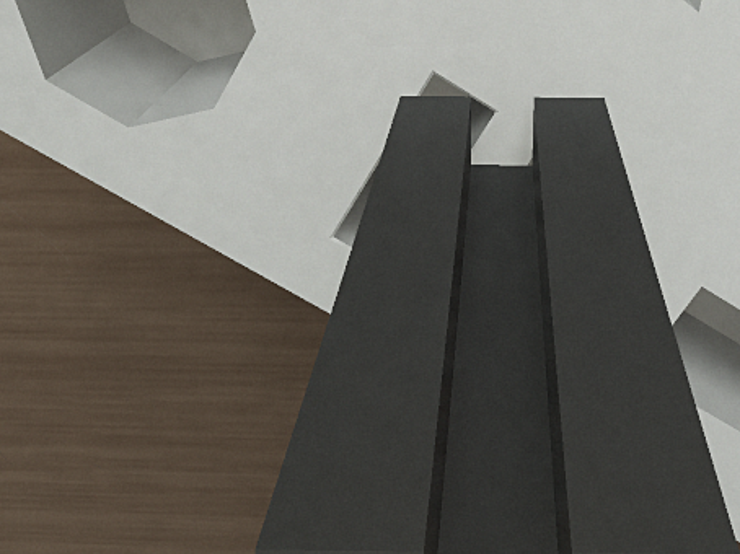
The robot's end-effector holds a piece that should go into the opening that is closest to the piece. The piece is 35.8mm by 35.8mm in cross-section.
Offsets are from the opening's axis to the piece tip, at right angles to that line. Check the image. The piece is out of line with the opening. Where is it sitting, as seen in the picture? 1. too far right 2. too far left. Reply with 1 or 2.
1

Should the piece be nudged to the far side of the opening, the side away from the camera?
Yes

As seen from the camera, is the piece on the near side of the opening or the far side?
near

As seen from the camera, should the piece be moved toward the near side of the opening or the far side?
far

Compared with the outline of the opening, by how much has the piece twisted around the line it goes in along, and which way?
Anticlockwise, 32°.

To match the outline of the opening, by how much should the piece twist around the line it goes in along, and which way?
Clockwise, 32°.
